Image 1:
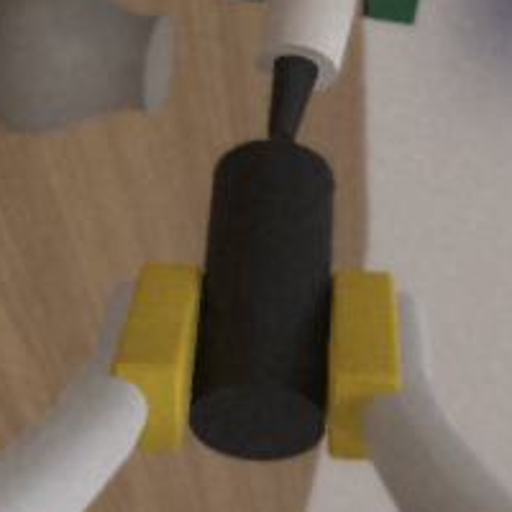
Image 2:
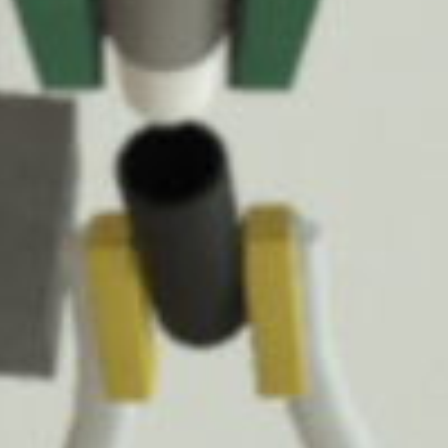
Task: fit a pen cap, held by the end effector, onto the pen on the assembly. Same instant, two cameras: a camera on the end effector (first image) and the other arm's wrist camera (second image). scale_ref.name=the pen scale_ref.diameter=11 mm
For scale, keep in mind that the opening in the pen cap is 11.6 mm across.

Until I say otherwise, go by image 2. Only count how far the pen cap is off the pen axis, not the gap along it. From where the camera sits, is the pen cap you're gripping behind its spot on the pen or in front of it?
In front
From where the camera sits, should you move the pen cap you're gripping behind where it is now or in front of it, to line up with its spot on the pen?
Behind
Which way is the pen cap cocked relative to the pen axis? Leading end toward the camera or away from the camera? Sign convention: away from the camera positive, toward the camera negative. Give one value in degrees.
+14
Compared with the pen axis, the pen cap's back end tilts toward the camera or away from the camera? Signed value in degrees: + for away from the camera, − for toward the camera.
-14
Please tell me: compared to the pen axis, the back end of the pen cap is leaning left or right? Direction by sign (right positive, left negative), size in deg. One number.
+8
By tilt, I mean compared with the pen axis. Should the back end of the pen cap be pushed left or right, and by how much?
Left, 8°
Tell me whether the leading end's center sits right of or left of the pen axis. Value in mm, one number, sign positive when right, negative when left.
+0.6
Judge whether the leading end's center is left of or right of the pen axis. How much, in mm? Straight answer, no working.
right, 0.6 mm
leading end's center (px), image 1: [273, 179]
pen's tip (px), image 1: [280, 137]
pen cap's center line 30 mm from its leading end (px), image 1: [258, 402]
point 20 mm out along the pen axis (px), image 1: [246, 293]
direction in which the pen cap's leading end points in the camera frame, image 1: [0.07, -0.76, 0.65]
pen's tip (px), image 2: [166, 116]
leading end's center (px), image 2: [170, 162]
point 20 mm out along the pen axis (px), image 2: [166, 179]
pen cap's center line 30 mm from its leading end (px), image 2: [201, 293]
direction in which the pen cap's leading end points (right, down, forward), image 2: [-0.14, -0.66, -0.74]
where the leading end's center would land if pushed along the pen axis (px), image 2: [171, 139]
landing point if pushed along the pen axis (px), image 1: [285, 126]
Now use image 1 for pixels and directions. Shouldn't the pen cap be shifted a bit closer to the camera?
No
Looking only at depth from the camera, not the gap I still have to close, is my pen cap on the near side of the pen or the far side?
It's on the near side.
